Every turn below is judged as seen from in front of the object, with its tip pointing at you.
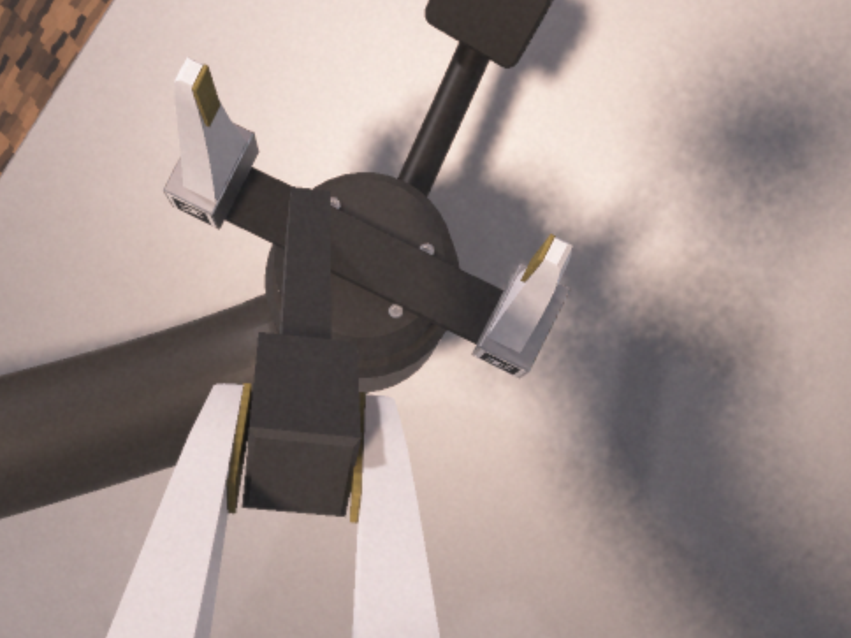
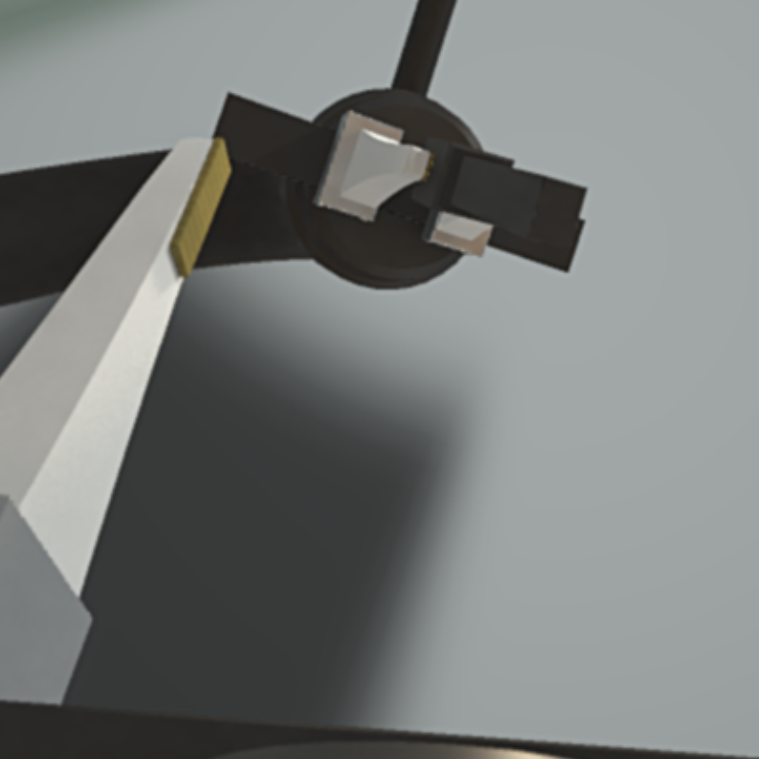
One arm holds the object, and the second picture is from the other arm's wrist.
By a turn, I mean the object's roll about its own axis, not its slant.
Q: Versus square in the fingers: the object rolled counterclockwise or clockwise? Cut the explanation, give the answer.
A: Counterclockwise

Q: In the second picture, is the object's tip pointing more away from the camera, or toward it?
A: Toward

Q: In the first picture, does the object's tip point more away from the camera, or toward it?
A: Away

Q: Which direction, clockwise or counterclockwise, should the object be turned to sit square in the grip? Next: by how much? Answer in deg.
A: Clockwise, 4°
